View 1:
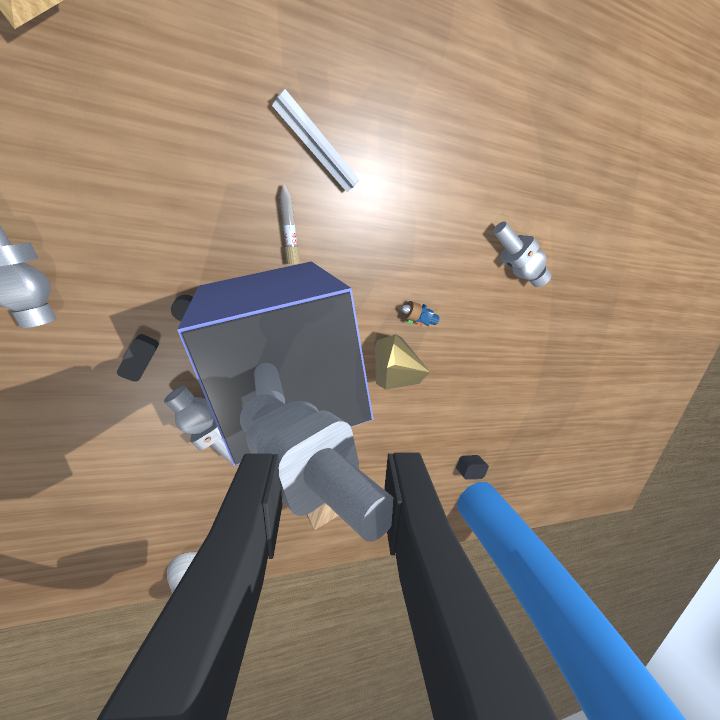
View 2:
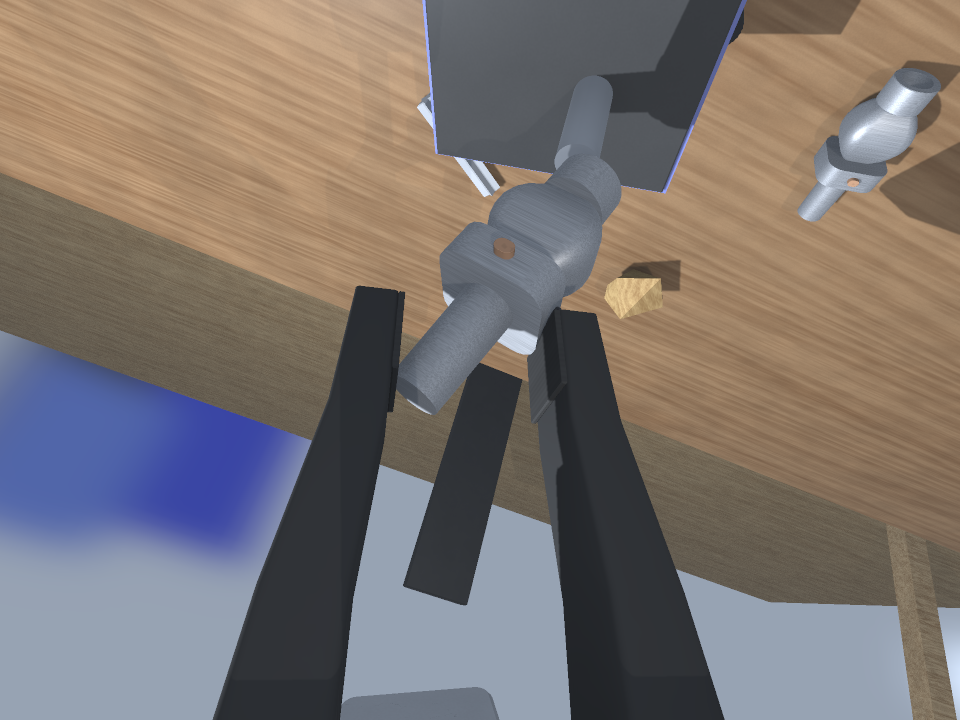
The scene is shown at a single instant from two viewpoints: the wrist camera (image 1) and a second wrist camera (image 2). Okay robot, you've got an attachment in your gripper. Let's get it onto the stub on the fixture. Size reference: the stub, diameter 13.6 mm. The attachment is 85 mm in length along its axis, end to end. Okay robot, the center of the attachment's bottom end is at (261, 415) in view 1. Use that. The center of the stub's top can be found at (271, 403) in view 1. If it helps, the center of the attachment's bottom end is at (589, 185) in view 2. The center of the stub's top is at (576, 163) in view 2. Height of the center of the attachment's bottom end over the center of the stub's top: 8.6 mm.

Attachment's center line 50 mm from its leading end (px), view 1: (316, 463)
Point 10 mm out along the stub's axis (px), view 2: (570, 184)
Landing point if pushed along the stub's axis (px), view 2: (593, 166)

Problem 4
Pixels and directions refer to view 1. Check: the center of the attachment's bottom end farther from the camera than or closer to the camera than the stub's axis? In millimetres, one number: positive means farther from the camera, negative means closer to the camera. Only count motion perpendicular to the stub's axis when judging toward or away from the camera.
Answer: 1

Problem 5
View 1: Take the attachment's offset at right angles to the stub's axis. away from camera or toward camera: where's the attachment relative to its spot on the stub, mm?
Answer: away from camera, 1 mm
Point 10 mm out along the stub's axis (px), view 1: (273, 413)
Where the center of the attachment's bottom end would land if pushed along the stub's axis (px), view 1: (260, 406)

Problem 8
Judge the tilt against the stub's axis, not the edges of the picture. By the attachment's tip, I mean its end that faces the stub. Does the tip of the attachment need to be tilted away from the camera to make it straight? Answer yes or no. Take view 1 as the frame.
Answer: no

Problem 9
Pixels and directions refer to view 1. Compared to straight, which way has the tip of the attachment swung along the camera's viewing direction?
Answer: Away from the camera
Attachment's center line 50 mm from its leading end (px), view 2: (496, 295)
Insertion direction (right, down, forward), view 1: [-0.31, -0.37, 0.87]

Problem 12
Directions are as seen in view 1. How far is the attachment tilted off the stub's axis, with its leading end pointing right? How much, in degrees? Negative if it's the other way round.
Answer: -20
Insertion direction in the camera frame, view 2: [0.26, -0.84, 0.48]

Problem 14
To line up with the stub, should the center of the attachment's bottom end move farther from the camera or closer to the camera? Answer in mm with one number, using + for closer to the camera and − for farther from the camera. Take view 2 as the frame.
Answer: 0

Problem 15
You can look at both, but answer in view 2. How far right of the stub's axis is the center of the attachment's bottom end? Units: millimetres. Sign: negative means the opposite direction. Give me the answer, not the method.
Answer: 6

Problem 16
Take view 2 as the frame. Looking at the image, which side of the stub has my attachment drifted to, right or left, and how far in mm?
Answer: Right, 6 mm
